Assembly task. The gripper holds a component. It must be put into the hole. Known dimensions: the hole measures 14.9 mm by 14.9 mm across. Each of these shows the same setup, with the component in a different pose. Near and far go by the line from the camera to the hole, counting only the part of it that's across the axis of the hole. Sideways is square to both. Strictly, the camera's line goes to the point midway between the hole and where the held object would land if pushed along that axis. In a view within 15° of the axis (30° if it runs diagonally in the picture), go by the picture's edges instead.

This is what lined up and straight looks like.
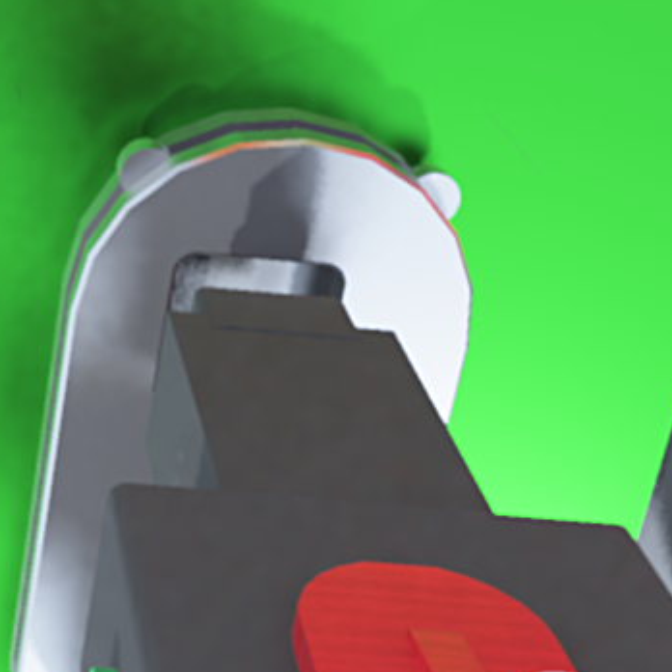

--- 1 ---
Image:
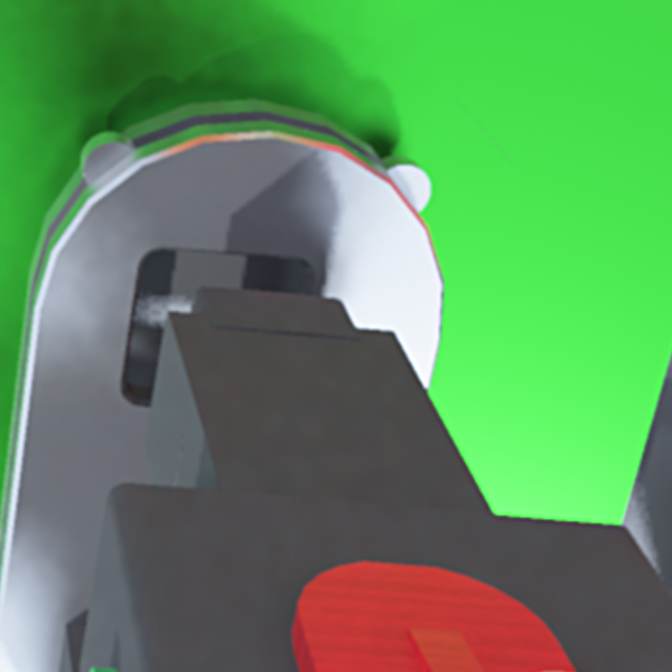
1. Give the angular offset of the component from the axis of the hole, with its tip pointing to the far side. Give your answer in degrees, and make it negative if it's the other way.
0
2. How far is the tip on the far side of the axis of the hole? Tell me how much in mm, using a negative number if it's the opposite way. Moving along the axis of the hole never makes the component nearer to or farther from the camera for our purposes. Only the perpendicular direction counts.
2.7
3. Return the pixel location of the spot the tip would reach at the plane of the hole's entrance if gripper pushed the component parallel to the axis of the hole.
(252, 348)

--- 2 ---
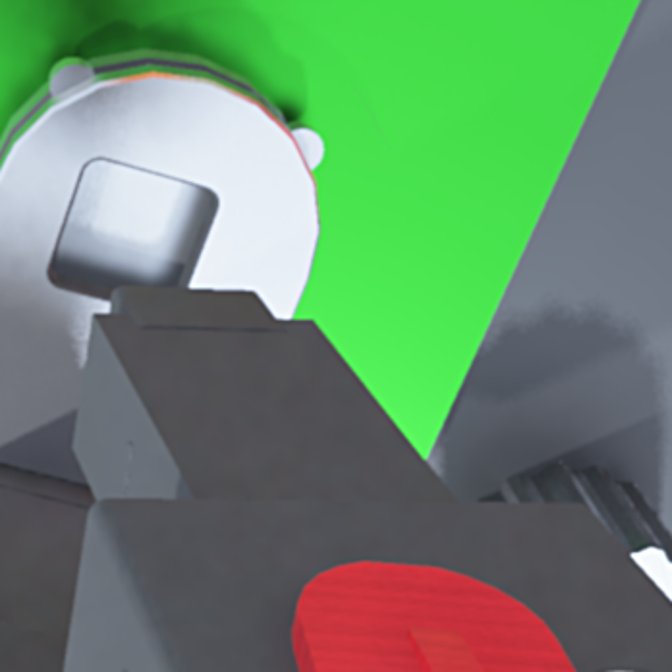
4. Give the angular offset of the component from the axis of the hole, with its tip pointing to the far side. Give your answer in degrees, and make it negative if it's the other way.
-3
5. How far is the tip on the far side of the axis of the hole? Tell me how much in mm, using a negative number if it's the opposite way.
-4.9
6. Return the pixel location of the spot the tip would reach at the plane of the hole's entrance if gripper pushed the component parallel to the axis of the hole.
(127, 196)

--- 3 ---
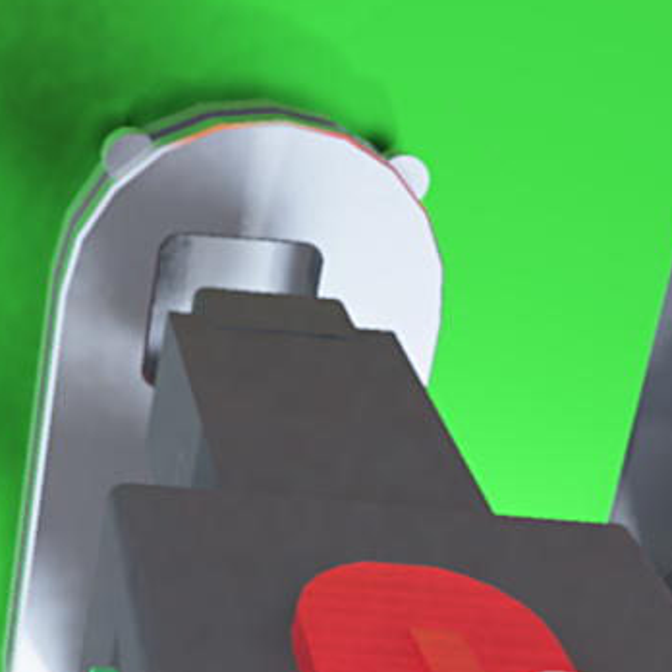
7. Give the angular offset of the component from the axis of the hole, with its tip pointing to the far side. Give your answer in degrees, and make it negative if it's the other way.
-3
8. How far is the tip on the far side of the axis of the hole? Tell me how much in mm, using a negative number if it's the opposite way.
0.0
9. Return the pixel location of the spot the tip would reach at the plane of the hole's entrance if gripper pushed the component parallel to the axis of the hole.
(231, 316)

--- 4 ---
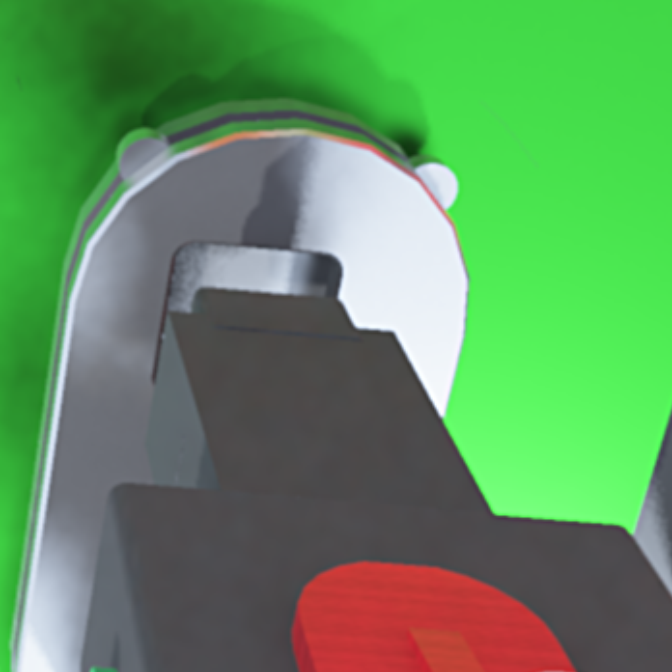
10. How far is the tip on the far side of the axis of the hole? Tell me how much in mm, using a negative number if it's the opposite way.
0.3
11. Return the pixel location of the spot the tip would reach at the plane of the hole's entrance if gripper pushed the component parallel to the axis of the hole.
(245, 329)
